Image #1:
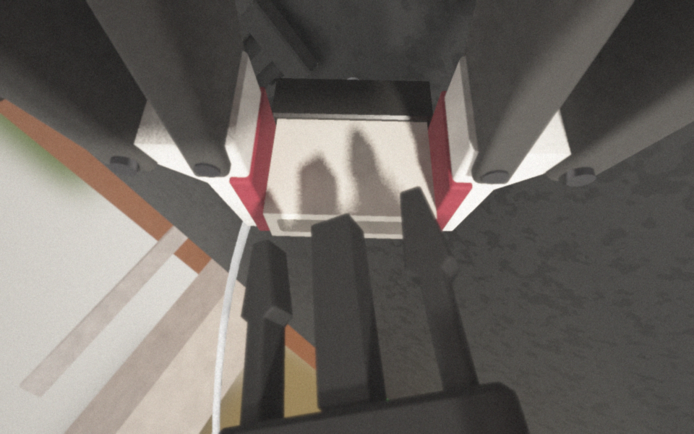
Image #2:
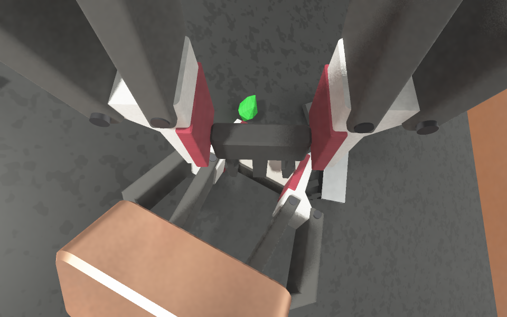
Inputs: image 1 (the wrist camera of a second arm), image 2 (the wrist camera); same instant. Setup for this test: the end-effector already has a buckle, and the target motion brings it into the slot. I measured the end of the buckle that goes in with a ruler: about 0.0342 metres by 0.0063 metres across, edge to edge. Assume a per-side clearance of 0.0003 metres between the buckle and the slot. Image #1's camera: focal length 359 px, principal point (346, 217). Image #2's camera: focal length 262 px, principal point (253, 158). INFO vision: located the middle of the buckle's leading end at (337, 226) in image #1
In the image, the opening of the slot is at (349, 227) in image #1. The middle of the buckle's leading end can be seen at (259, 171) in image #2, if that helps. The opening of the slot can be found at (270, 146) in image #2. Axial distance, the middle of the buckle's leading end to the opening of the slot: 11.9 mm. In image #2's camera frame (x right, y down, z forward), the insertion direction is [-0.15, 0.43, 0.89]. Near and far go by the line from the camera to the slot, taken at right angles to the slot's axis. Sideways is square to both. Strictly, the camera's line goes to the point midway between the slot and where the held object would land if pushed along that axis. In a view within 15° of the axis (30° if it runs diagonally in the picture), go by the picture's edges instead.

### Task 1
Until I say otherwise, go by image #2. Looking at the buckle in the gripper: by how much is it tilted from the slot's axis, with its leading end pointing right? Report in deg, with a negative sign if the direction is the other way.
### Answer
7
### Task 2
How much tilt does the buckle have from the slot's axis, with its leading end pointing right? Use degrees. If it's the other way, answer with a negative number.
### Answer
7
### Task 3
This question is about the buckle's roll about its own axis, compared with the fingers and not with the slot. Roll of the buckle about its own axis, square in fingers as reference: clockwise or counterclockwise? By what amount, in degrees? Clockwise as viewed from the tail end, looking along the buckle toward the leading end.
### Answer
0°
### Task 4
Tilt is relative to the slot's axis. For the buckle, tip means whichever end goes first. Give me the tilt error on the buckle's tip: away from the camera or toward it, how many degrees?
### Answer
Away from the camera, 7°
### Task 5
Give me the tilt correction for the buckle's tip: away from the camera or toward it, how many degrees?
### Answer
Toward the camera, 7°
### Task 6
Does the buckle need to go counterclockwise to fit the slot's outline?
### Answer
No
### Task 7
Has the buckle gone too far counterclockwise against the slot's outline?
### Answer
Yes
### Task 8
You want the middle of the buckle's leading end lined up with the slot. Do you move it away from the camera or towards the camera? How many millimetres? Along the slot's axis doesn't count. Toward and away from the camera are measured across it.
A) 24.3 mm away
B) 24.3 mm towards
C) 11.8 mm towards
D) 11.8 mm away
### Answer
A
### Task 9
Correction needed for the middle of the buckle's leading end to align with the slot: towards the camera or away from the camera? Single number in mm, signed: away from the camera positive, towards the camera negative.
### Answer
24.3
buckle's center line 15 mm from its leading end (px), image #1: (345, 311)
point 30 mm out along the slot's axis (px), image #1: (346, 358)
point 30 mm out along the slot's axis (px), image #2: (283, 118)
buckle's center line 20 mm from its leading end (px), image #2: (260, 157)
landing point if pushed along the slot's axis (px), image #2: (256, 179)
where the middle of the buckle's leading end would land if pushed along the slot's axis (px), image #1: (340, 168)
